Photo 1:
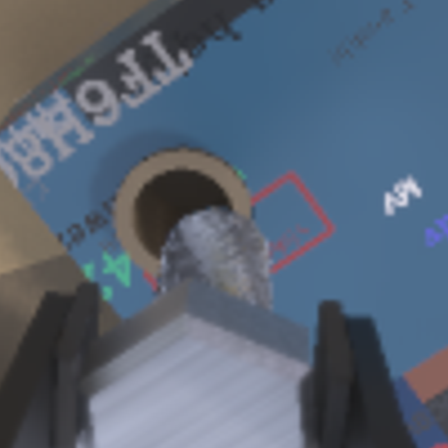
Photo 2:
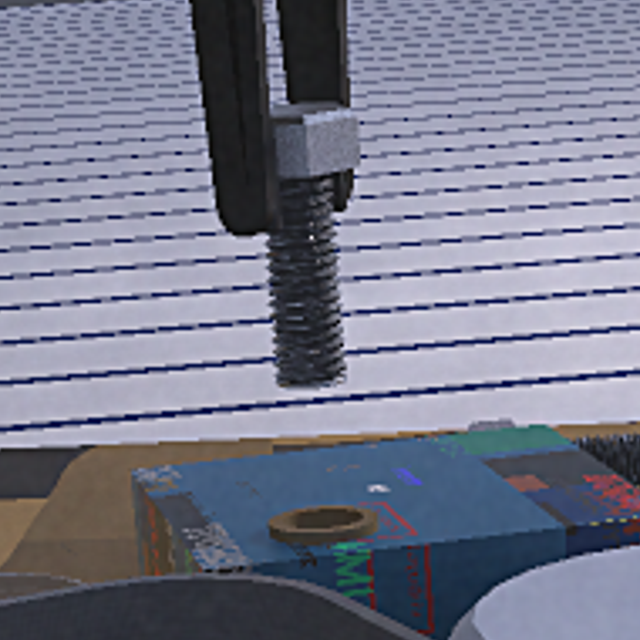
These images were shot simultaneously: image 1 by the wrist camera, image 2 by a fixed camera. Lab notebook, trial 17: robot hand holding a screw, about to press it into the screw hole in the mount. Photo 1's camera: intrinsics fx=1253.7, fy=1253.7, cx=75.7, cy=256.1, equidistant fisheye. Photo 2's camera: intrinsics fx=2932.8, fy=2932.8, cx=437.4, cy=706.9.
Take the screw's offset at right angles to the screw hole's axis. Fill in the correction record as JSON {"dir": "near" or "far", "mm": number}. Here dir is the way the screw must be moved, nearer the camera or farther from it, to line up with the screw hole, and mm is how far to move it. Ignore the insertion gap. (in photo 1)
{"dir": "far", "mm": 3.1}
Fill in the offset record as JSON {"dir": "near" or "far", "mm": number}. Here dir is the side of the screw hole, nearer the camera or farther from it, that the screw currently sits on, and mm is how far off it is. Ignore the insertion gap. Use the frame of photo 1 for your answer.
{"dir": "near", "mm": 3.1}
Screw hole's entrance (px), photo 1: (182, 217)
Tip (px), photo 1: (216, 257)
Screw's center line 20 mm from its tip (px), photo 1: (209, 329)
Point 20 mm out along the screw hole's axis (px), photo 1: (174, 274)
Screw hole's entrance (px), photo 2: (323, 518)
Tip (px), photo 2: (311, 382)
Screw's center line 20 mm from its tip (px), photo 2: (302, 257)
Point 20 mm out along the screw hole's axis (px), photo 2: (314, 396)
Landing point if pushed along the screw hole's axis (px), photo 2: (320, 510)
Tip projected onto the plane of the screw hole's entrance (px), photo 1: (220, 198)
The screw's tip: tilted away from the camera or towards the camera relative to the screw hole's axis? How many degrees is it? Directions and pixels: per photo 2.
0.4° away
